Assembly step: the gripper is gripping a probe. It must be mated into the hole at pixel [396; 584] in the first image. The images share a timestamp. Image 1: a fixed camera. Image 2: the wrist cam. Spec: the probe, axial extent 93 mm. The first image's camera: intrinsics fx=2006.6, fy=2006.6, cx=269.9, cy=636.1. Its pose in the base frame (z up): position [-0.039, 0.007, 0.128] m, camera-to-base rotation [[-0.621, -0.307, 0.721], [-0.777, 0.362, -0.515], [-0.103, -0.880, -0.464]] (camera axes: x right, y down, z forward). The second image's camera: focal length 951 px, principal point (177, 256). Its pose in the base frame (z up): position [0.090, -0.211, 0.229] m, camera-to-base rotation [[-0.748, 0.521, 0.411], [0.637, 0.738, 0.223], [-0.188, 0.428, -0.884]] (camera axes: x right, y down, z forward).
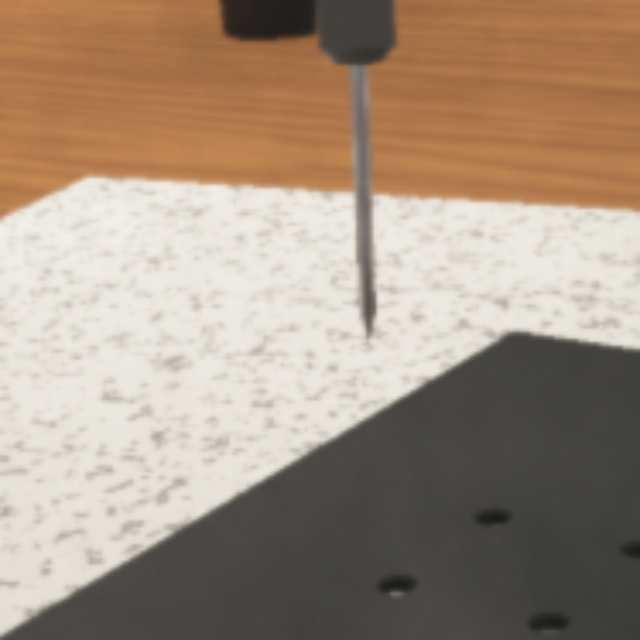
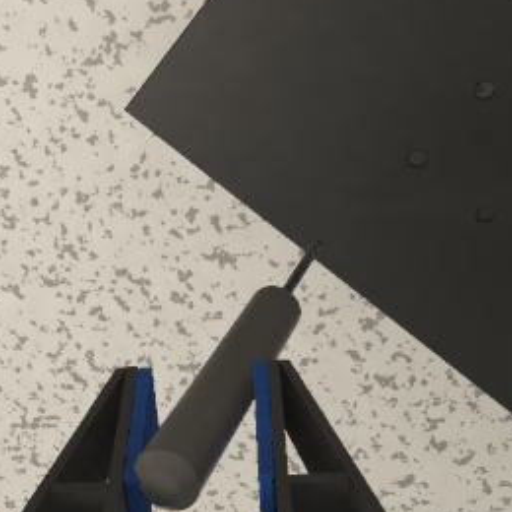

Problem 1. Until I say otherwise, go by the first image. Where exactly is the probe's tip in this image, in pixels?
(368, 340)
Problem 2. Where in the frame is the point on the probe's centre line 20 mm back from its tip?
(362, 180)
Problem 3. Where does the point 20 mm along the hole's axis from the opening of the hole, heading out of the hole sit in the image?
(383, 423)
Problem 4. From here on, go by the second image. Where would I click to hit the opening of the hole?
(486, 215)
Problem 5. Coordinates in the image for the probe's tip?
(319, 240)
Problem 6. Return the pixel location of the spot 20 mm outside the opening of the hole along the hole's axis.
(496, 253)
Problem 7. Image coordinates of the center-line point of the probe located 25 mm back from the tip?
(290, 286)
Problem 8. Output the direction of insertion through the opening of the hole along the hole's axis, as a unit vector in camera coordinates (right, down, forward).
[0.19, -0.43, 0.88]
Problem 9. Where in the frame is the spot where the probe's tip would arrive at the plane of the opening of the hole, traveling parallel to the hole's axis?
(323, 209)
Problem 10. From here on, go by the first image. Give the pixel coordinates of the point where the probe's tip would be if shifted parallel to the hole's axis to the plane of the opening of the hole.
(379, 462)
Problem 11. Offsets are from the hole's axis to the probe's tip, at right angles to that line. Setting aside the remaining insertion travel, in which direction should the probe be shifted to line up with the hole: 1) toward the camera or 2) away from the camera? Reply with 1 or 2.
1
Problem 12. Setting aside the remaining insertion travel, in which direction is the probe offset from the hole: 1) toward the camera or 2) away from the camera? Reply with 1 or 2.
2
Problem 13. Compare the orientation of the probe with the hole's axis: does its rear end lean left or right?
Right
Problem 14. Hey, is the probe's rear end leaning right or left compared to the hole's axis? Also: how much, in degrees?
3° right
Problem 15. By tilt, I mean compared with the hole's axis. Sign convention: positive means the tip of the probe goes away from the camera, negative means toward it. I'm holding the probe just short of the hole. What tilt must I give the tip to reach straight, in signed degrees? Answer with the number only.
10
